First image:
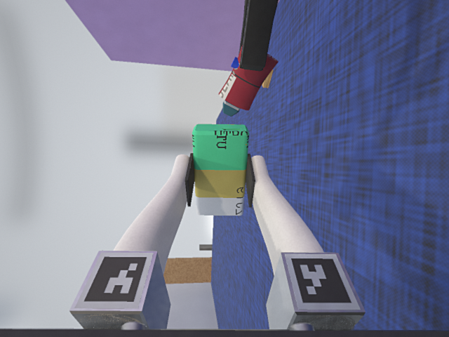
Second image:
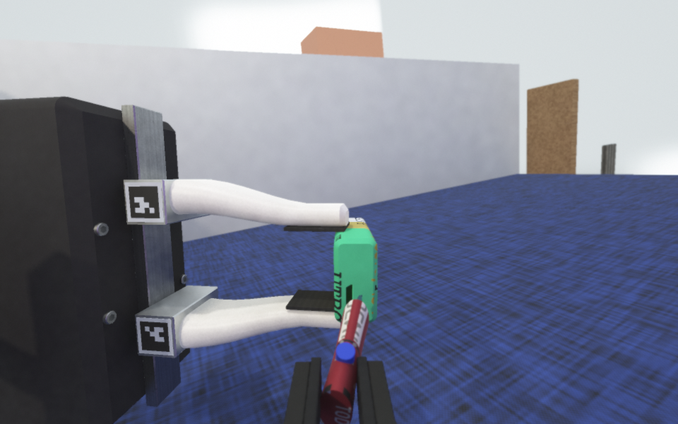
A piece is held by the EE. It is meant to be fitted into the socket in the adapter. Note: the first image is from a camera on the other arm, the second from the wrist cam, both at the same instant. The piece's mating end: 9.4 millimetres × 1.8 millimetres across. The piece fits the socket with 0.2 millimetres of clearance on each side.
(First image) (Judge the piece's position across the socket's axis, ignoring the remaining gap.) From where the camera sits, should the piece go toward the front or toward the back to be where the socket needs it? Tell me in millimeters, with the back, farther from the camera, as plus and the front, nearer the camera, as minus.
-3 mm

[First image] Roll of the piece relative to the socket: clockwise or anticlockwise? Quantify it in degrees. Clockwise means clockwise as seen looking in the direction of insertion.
clockwise, 6 degrees

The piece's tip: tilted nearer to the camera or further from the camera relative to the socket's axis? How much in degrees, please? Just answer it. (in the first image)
further, 13 degrees

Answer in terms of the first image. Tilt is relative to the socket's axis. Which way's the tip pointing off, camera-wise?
Away from the camera.

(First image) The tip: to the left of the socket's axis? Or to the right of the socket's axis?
left

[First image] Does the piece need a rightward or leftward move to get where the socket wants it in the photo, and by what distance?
Rightward, 2 mm

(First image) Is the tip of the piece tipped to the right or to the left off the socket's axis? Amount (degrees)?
left, 25 degrees

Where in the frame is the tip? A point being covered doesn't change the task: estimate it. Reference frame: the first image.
x=227, y=114

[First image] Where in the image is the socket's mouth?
x=231, y=129

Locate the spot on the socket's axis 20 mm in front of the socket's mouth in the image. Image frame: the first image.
x=232, y=89

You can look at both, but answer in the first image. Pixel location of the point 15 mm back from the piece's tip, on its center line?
x=240, y=89

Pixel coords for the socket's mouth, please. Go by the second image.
x=349, y=298

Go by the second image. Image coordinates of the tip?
x=359, y=300

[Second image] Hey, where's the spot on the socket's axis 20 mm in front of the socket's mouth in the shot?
x=351, y=327

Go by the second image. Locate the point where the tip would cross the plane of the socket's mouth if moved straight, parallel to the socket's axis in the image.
x=358, y=292

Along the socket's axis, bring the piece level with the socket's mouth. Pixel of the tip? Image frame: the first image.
x=226, y=127
